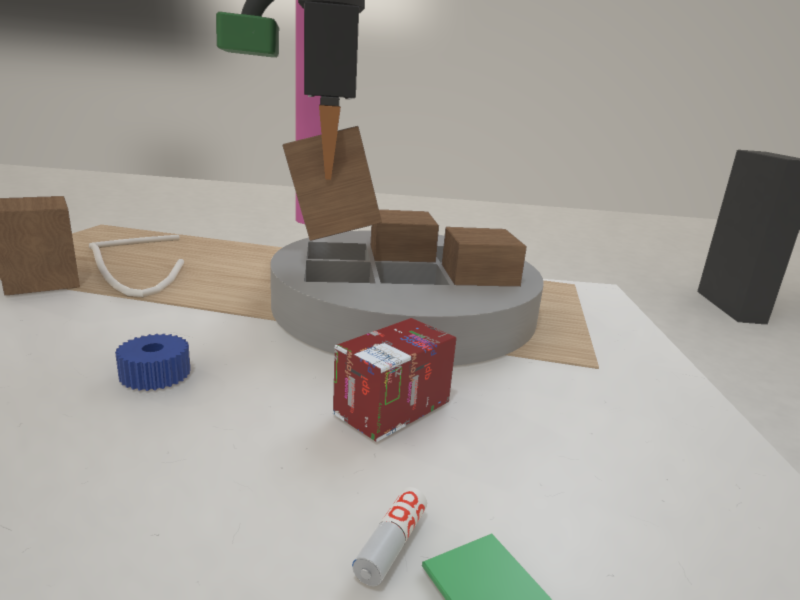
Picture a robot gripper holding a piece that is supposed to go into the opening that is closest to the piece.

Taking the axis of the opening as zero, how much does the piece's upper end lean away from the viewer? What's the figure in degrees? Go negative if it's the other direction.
5

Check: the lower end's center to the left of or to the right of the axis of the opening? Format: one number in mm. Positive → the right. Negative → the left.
4

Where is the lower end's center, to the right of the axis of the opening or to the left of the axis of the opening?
right

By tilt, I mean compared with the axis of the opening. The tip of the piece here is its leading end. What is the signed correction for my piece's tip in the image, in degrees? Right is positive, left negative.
-17°

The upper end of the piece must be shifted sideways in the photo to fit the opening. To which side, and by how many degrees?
Right, 17°

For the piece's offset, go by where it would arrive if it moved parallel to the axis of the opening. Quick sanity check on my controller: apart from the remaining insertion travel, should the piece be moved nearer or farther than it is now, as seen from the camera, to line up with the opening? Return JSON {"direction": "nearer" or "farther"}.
{"direction": "farther"}

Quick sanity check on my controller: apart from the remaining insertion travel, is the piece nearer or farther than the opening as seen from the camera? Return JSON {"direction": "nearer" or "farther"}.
{"direction": "nearer"}
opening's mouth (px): (339, 271)
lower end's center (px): (345, 226)
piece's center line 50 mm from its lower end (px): (329, 166)
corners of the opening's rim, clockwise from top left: (306, 260), (370, 261), (375, 283), (303, 281)
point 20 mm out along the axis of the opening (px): (340, 249)
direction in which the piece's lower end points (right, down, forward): [0.23, 0.93, 0.29]
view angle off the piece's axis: 82°

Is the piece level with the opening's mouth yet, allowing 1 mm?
no
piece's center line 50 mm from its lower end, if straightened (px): (347, 165)
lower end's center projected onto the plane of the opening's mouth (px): (343, 274)
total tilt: 18°
